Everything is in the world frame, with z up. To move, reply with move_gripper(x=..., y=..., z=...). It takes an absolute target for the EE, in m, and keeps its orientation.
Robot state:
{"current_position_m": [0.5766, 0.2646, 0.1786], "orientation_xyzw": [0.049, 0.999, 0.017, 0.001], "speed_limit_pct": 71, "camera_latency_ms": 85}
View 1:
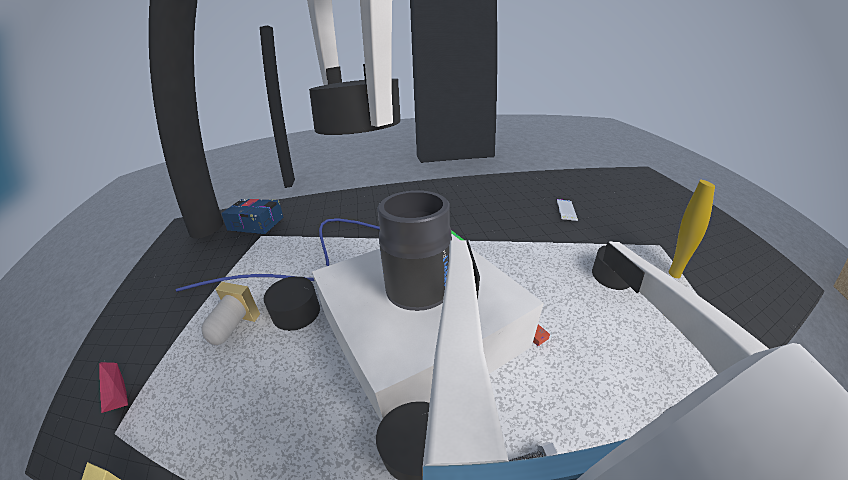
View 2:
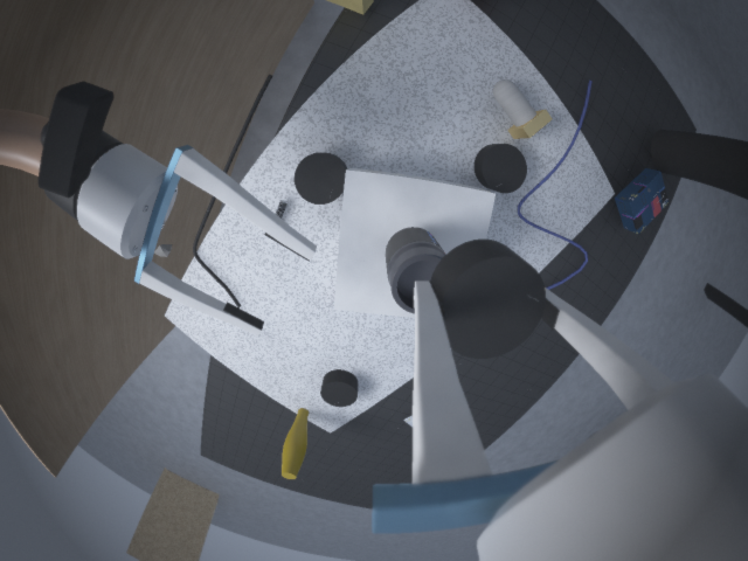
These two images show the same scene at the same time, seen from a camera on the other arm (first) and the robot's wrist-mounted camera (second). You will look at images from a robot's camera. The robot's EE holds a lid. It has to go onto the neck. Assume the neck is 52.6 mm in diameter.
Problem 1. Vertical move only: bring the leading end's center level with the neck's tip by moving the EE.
move_gripper(x=0.5766, y=0.2646, z=0.1176)

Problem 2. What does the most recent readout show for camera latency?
85 ms
